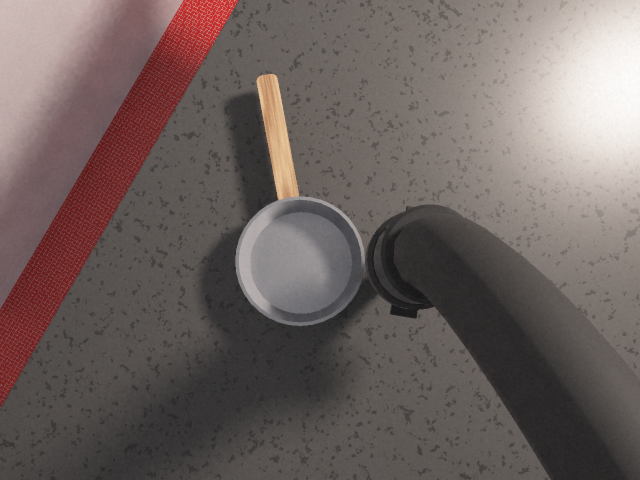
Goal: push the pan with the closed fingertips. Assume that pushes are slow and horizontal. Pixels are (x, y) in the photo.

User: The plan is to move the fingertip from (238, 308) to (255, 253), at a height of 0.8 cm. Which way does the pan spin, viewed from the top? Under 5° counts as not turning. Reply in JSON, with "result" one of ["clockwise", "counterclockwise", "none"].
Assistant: {"result": "clockwise"}
